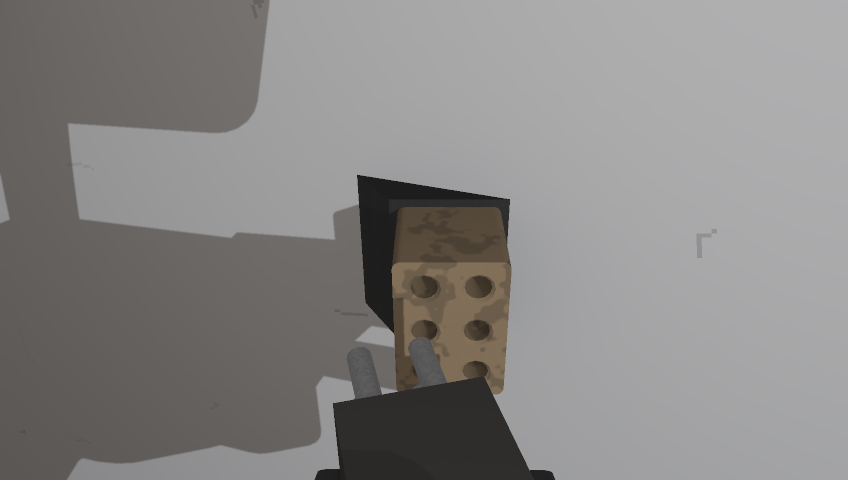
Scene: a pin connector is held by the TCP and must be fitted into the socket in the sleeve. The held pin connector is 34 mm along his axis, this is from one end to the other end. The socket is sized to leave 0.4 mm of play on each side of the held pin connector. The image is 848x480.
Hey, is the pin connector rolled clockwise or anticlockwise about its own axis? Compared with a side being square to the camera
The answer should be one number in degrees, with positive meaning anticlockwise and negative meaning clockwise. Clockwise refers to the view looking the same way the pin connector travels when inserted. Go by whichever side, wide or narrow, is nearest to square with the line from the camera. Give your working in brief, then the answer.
Across its tip, its midline runs from (354, 404) to (428, 391)
Square to the camera, that would run from (355, 409) to (427, 386)
So it's rolled about 10° clockwise
So: -10
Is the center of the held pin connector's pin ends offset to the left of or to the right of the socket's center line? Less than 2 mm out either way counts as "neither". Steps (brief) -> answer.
Tip at (391, 398), socket at (450, 332)
Gap along the axis ≈ 13.4 mm
Pushed straight in, it lands at (396, 335)
Its miss has a component of 53.9 px to the left
Scale that way ≈ 6.55 px/mm
Offset = 53.9 / 6.55 = 8.2 mm
So: left
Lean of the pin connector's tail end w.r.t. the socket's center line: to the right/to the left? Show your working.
Tip at (391, 398)
10 mm back along its center line: (408, 454)
If it were straight, that would be at (387, 456)
The difference has a component of 20.7 px to the right
At about 8.2 px/mm, that's 20.7 / 8.2 = 2.5 mm
Its tail end leans asin(2.5 / 10) = 14° that way, so its tip points to the left
So: right
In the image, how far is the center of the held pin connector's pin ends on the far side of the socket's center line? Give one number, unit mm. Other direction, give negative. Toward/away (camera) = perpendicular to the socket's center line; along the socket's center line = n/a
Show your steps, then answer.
Tip at (391, 398), socket at (450, 332)
Gap along the axis ≈ 13.4 mm
Pushed straight in, it lands at (396, 335)
Its miss has a component of 4.5 px further from the camera
Scale that way ≈ 5.19 px/mm
Offset = 4.5 / 5.19 = 0.9 mm
So: 0.9
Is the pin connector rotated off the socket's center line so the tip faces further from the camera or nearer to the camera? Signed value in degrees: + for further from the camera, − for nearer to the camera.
1
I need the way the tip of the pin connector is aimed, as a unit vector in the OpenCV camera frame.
[-0.24, -0.47, 0.85]
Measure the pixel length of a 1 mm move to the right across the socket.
6.6
